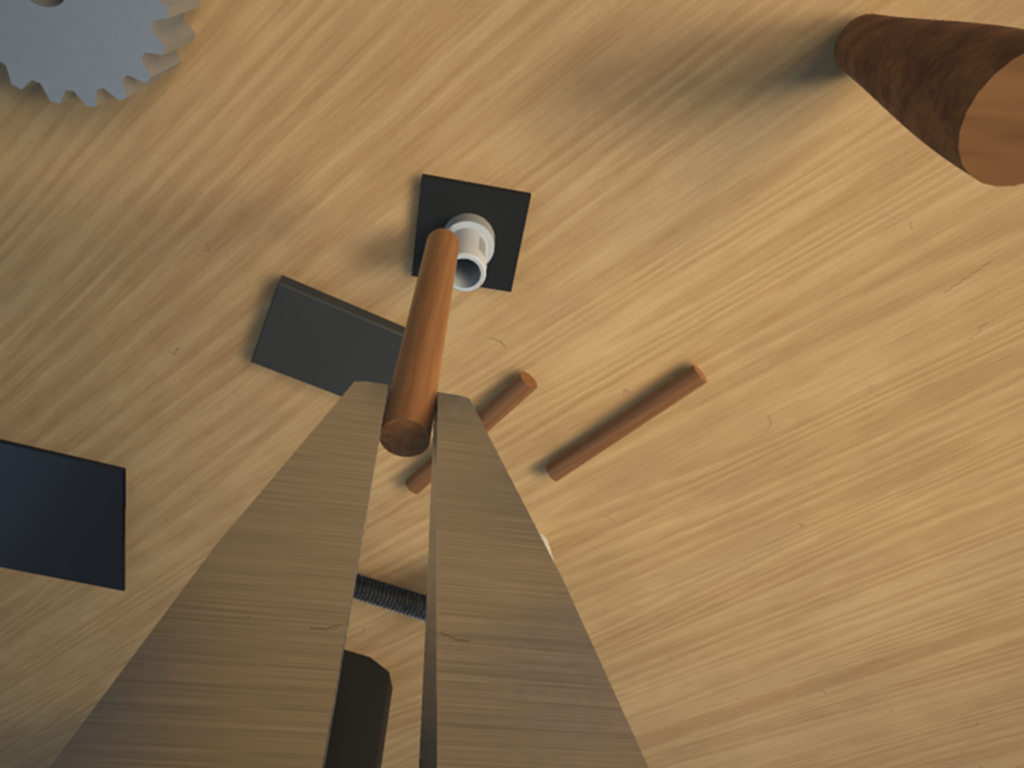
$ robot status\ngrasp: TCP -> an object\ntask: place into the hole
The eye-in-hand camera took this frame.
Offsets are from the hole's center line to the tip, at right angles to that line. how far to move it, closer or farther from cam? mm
farther, 16.5 mm
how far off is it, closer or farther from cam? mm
closer, 16.5 mm
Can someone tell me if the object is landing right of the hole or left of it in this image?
It's landing left of it.
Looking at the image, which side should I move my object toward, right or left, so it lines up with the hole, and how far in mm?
Right, 6.8 mm
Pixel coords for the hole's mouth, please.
(464, 273)
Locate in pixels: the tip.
(443, 243)
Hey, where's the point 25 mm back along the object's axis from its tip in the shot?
(433, 293)
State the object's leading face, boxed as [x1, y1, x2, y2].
[426, 228, 459, 258]
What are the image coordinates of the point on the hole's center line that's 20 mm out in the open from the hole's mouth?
(459, 308)
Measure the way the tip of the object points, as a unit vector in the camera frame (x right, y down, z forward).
[0.00, -0.60, 0.80]
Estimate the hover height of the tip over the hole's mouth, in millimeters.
18.1
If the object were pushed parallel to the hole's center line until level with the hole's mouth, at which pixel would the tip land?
(448, 215)
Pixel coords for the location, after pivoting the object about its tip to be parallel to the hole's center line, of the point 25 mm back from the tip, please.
(433, 293)
